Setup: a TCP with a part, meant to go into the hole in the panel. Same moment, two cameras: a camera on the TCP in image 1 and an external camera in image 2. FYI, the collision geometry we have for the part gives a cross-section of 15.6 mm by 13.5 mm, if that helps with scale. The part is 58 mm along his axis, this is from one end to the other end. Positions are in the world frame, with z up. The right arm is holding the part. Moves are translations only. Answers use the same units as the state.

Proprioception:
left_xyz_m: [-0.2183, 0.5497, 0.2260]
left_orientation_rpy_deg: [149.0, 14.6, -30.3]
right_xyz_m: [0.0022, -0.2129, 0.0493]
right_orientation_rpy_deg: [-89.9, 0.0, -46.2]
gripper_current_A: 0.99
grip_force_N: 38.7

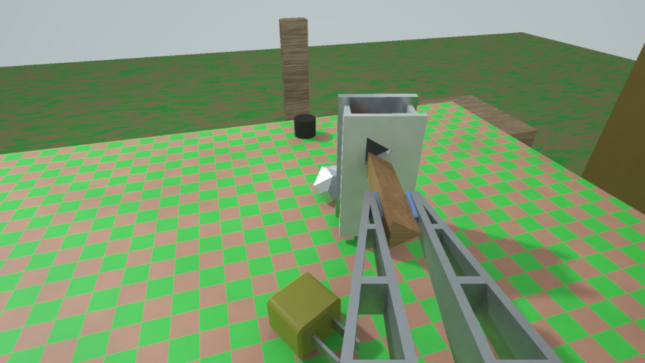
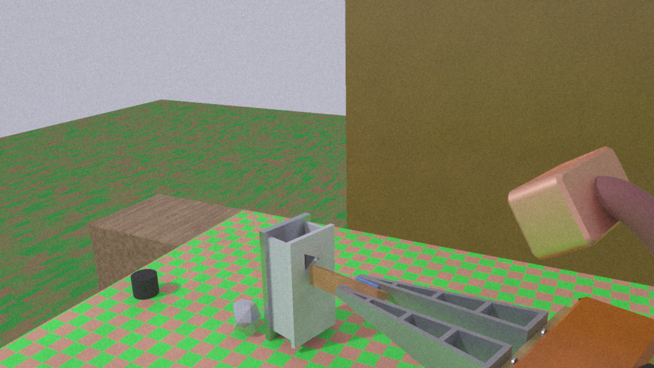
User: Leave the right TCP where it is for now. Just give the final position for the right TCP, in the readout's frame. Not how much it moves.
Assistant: [0.0022, -0.2129, 0.0493]
